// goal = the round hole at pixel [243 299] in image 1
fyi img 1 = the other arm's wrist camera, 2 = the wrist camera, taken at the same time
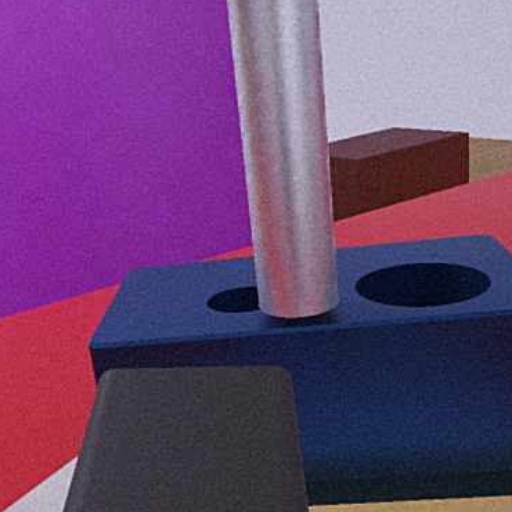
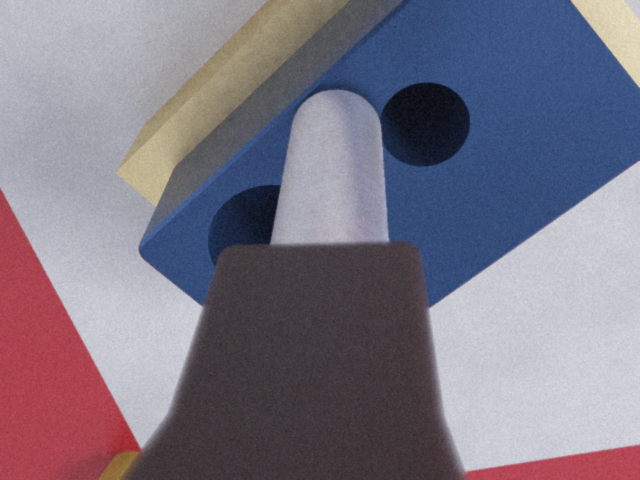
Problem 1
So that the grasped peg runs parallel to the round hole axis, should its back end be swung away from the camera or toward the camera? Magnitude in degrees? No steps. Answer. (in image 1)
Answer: 0°
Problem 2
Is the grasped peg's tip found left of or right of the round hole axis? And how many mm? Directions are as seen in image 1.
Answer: right, 13 mm
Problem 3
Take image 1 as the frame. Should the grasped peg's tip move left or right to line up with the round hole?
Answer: left
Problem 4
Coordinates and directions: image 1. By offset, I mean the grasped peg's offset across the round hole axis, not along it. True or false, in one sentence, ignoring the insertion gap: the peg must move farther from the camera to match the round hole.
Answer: True, it must move farther from the camera.
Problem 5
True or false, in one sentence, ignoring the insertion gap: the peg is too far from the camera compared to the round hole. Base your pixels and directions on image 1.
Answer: False, it is not too far from the camera.
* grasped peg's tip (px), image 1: [298, 302]
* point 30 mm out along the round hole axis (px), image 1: [229, 176]
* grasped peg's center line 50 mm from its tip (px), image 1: [278, 71]
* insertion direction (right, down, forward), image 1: [0.13, 0.93, 0.35]
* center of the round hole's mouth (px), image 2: [424, 125]
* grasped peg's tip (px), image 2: [336, 132]
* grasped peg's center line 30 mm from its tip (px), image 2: [332, 205]
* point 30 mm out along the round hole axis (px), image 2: [437, 197]
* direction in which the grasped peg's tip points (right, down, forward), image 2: [0.04, -0.52, 0.85]
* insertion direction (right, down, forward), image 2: [0.04, -0.52, 0.85]
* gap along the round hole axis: 2 mm
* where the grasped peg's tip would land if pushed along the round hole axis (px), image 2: [336, 127]
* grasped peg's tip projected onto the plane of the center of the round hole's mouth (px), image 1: [299, 311]
